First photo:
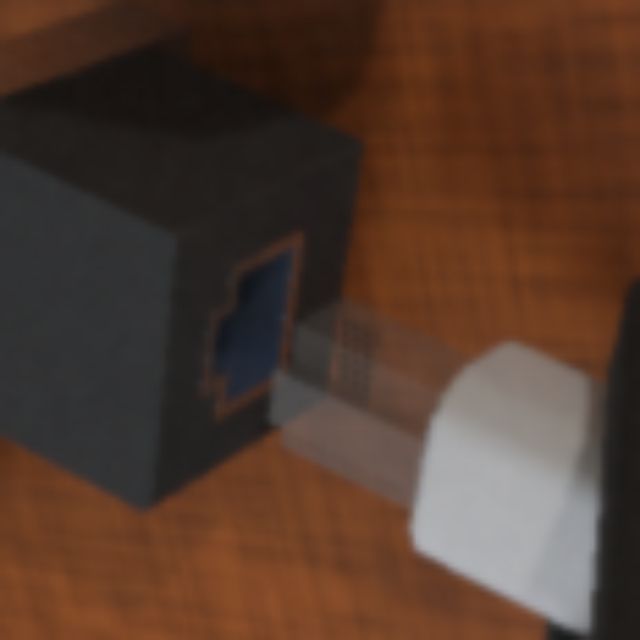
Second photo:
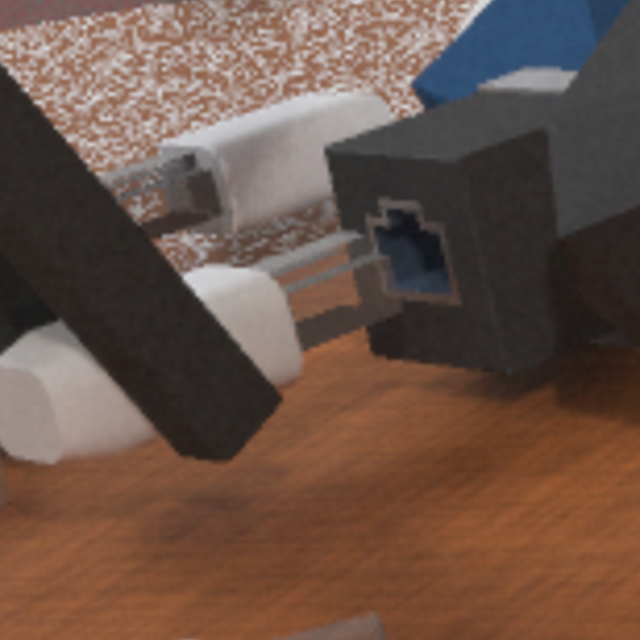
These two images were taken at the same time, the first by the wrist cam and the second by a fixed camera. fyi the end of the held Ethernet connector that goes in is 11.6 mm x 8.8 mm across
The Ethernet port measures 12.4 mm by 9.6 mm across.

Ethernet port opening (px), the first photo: (259, 326)
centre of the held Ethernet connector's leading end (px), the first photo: (309, 369)
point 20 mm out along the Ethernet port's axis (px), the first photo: (462, 425)
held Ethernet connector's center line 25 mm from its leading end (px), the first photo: (568, 496)
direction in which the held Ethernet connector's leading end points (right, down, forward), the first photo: [-0.86, -0.42, 0.30]
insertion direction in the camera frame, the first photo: [-0.85, -0.42, 0.31]
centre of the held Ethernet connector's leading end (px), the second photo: (366, 279)
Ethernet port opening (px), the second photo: (413, 260)
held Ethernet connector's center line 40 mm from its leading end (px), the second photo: (52, 402)
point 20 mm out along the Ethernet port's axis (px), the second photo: (263, 318)
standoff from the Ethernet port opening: 4.9 mm
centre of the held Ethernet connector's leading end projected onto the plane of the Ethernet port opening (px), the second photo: (402, 265)
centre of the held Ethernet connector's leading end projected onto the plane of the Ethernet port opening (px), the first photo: (261, 345)

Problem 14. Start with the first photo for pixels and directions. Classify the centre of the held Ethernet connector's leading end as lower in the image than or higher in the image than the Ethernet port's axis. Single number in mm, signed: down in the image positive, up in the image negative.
1.4

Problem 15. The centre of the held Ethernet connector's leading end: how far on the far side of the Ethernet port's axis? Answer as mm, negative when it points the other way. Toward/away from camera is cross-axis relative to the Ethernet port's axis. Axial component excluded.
1.9

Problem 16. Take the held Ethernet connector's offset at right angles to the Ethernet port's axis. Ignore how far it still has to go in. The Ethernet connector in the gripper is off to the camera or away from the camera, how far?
Away from the camera, 1.9 mm.
